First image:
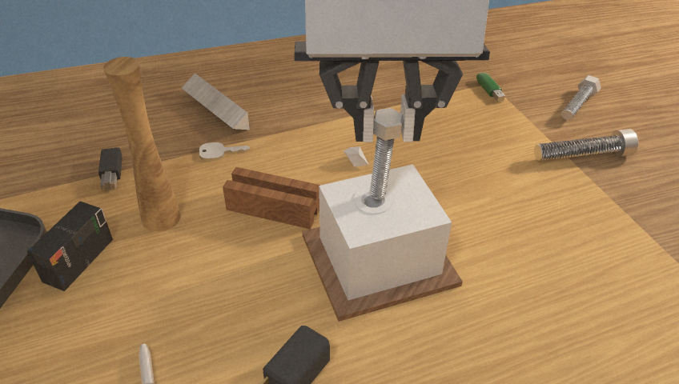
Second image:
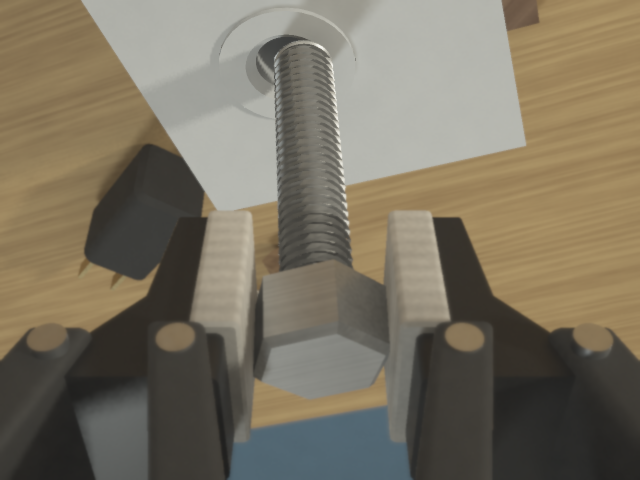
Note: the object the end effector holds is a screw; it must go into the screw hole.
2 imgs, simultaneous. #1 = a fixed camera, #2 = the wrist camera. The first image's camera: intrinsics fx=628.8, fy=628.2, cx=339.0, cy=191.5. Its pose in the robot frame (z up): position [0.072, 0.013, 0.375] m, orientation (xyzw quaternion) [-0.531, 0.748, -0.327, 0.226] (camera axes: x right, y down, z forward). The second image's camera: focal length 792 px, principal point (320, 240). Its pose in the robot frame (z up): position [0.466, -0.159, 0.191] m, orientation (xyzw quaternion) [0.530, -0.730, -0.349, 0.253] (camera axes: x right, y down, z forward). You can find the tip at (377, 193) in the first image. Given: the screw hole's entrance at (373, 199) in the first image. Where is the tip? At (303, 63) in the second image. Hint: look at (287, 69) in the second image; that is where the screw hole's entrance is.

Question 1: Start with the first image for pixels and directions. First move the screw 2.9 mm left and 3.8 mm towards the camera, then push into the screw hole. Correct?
Not yet. Tilt the screw's tail end 3° left, pivoting on its tip. Then make that move, and slide it straight in.
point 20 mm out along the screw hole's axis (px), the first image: (374, 178)
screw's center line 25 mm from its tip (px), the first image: (381, 167)
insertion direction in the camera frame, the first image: [-0.01, 0.73, 0.68]
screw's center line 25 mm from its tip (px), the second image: (308, 152)
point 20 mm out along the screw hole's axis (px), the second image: (284, 137)
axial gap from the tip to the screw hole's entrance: 2.4 mm
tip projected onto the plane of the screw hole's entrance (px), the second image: (303, 55)
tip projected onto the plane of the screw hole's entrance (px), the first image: (377, 196)
